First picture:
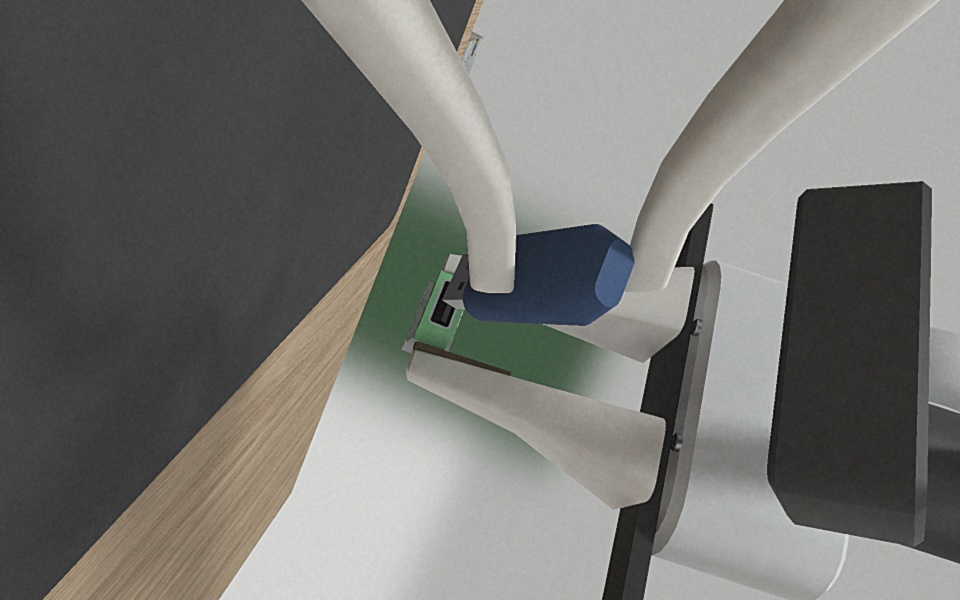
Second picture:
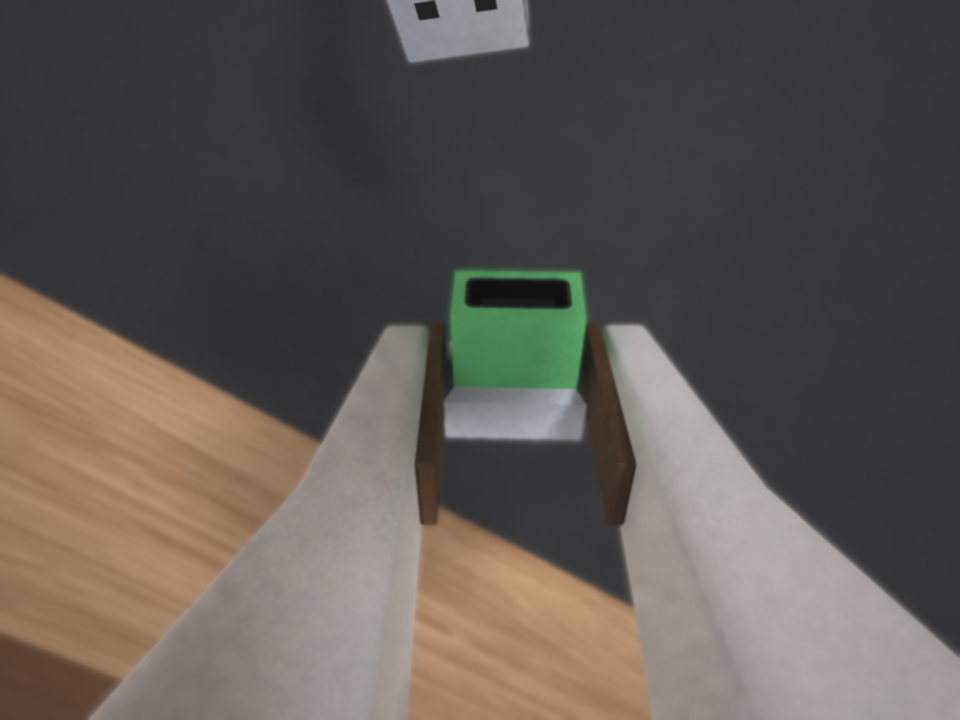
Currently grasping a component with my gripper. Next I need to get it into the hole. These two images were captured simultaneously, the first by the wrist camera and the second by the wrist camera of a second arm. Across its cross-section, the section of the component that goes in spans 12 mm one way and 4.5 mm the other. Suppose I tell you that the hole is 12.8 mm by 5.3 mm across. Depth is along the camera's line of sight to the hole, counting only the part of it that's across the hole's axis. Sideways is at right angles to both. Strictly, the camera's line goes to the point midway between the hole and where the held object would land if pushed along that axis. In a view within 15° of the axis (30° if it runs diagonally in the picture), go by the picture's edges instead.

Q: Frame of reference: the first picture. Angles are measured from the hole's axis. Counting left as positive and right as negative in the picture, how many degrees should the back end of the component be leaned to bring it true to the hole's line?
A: 26°
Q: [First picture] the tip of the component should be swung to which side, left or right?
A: right
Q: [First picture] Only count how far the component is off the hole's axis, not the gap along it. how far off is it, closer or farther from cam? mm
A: closer, 6 mm
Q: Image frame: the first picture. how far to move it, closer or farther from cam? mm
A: farther, 6 mm
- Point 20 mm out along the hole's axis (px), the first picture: (462, 277)
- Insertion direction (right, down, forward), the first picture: [-0.24, 0.32, 0.92]
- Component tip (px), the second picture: (468, 39)
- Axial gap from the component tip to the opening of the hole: 31 mm
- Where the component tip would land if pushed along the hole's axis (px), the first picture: (436, 321)
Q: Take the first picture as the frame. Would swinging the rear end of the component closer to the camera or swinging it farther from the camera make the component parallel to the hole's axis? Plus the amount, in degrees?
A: Farther, 6 degrees
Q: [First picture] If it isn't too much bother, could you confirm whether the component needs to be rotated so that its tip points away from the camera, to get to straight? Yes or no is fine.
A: No
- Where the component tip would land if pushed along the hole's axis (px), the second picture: (473, 287)
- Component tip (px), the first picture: (459, 281)
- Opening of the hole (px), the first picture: (446, 303)
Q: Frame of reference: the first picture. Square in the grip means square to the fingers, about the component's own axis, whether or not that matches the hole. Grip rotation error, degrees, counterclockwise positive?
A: -28°
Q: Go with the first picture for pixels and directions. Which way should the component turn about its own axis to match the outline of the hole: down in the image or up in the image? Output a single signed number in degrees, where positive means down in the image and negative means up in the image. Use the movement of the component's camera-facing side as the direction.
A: 1
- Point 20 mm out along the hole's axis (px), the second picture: (524, 147)
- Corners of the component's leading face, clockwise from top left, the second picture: (410, 30), (528, 13), (529, 48), (408, 65)
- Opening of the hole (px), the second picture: (517, 293)
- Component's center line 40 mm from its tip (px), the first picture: (579, 275)
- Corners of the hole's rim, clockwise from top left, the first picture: (445, 280), (463, 287), (447, 328), (429, 320)
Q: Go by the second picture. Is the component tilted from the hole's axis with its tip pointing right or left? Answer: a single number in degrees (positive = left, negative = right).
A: -9
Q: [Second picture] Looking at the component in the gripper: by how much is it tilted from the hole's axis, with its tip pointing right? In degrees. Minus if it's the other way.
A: 9
